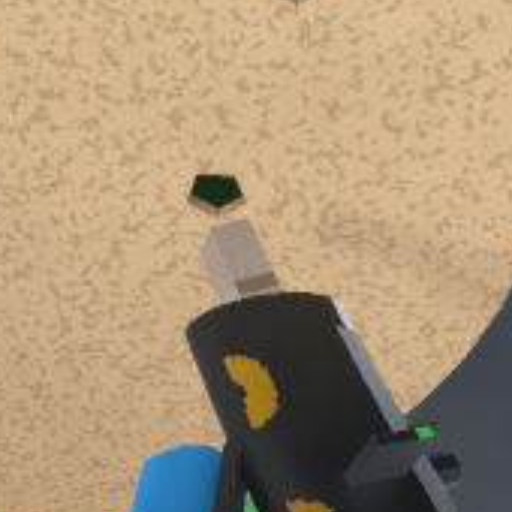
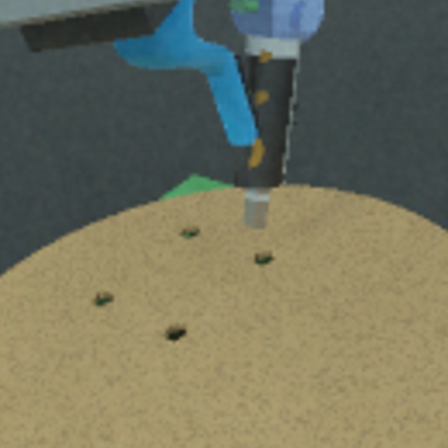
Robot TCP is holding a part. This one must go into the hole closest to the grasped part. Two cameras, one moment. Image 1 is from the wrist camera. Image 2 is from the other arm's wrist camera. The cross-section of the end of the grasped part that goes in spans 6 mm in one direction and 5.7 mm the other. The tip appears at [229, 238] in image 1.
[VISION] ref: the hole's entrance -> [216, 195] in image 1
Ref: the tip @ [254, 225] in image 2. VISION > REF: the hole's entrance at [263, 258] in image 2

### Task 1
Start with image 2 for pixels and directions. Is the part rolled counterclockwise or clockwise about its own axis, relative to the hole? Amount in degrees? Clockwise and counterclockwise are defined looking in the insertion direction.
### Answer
clockwise, 1°
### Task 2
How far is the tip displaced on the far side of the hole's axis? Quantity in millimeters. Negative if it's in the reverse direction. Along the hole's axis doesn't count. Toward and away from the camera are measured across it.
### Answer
2.3
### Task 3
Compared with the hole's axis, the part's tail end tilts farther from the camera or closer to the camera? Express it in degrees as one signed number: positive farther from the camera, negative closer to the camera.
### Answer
14
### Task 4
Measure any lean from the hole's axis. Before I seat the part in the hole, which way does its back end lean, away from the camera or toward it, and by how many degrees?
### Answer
Away from the camera, by 14 degrees.
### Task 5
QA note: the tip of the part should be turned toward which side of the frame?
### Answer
Right
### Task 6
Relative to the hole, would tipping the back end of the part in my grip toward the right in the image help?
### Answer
No
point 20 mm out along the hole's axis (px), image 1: [206, 335]
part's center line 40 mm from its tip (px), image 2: [272, 54]
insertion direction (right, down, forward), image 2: [0.17, 0.71, 0.68]
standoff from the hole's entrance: 8.6 mm
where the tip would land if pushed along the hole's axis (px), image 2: [260, 254]
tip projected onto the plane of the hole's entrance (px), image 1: [232, 183]
